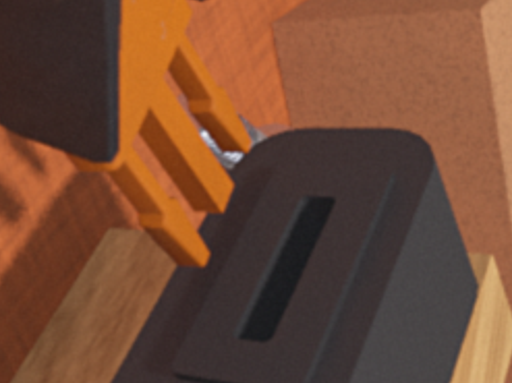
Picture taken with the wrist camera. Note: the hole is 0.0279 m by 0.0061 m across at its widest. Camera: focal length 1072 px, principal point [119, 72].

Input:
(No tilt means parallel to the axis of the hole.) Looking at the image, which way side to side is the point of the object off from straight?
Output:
Right
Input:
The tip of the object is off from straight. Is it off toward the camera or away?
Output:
away
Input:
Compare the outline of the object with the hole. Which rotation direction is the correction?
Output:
Clockwise
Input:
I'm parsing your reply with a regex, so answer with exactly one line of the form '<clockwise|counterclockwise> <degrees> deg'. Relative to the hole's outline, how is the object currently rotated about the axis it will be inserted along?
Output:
counterclockwise 2 deg
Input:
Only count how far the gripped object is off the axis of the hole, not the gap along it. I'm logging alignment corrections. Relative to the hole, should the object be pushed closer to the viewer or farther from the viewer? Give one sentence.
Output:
It should be pushed closer to the viewer.
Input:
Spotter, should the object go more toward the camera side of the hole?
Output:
Yes
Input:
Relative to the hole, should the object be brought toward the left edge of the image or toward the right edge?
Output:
It should be brought toward the right edge.
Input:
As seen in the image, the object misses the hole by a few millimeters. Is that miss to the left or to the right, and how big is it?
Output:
To the left, 6 mm
